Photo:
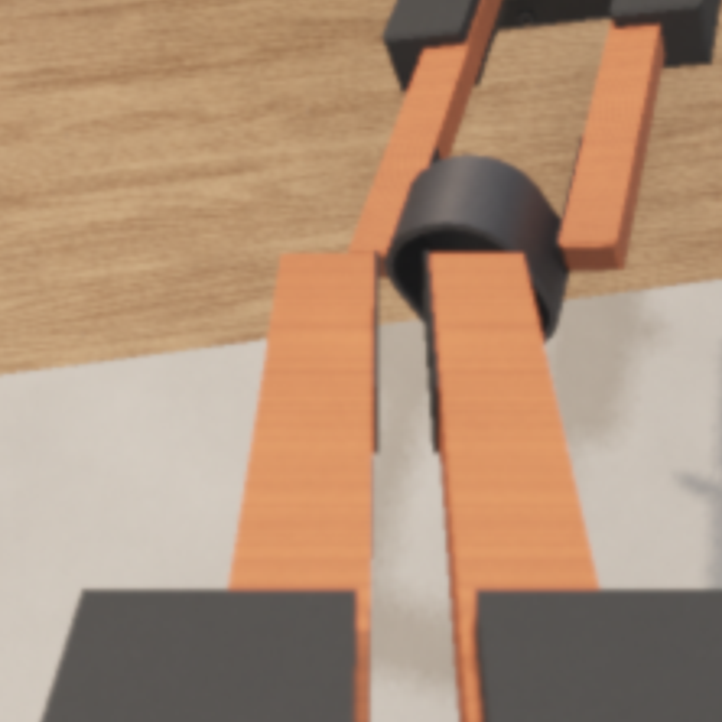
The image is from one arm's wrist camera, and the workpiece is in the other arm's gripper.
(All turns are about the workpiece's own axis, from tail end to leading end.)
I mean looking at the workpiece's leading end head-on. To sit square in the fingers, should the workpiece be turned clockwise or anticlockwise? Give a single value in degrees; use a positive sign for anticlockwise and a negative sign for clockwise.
-17
